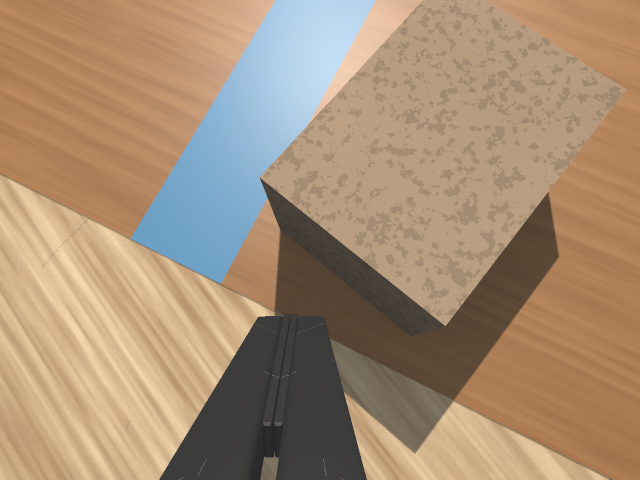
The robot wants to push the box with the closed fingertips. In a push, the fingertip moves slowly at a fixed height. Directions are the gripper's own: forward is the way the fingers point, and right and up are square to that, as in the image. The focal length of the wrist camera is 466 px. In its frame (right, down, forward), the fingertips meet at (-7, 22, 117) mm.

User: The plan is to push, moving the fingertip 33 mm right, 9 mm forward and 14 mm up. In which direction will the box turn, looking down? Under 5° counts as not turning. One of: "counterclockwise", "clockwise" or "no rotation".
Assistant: counterclockwise
